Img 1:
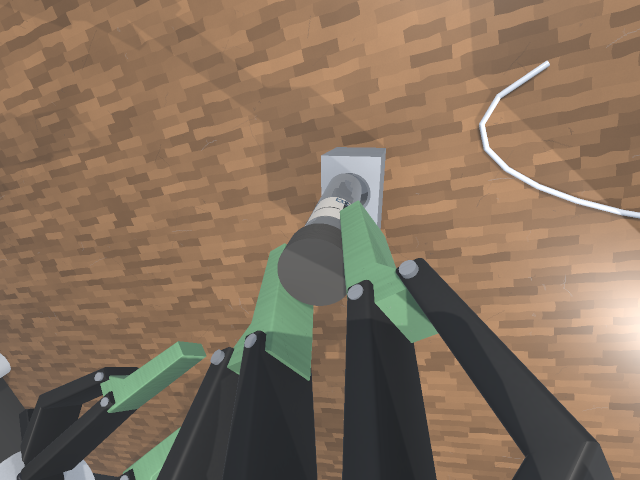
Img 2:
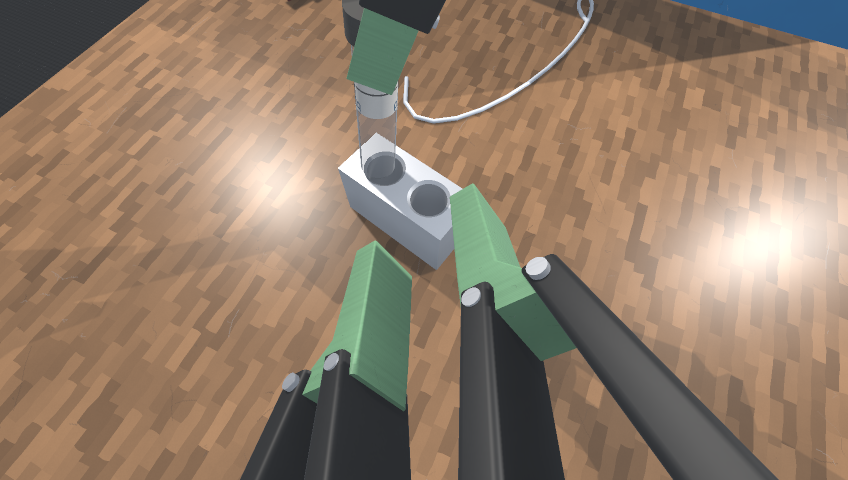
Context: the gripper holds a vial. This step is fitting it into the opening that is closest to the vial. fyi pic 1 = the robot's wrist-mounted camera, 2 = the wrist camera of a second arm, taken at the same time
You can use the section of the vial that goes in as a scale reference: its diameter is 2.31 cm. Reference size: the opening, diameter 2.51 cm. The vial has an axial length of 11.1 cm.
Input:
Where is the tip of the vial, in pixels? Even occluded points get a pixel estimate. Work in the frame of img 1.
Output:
(344, 190)

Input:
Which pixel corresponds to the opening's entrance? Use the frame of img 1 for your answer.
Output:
(349, 194)

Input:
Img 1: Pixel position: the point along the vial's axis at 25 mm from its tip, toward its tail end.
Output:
(340, 201)

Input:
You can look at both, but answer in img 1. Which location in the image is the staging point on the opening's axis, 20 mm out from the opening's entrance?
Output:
(344, 201)

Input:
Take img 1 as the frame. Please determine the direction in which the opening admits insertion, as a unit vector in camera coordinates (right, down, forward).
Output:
[0.24, -0.37, 0.90]

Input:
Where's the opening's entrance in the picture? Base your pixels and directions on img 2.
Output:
(384, 168)

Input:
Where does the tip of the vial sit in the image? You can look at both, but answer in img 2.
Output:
(377, 165)

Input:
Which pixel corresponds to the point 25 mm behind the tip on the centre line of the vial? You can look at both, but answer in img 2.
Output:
(377, 140)

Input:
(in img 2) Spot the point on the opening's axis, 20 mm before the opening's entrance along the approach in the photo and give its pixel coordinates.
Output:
(382, 150)

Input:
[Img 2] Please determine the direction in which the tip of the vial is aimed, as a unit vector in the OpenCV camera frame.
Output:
[-0.09, 0.48, 0.87]

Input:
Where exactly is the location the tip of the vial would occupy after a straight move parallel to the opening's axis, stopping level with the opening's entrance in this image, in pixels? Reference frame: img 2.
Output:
(378, 168)

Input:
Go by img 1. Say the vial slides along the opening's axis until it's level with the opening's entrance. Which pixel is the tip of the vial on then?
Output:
(345, 188)

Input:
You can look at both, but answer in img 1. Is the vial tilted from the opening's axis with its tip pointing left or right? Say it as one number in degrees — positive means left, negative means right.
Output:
4.9

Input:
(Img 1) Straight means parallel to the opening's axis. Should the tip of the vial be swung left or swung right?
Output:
It should be swung right.

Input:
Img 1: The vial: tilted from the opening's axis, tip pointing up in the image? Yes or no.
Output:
yes

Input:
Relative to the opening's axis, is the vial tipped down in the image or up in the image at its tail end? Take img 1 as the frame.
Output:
down

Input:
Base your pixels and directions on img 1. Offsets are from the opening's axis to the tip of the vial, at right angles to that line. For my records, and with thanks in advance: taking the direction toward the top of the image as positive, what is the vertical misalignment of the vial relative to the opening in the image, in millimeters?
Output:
+3 mm

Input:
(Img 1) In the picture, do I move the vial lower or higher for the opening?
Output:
Move it lower in the picture.

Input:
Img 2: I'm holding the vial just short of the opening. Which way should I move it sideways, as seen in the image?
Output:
Right.

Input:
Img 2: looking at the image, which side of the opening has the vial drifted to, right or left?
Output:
left
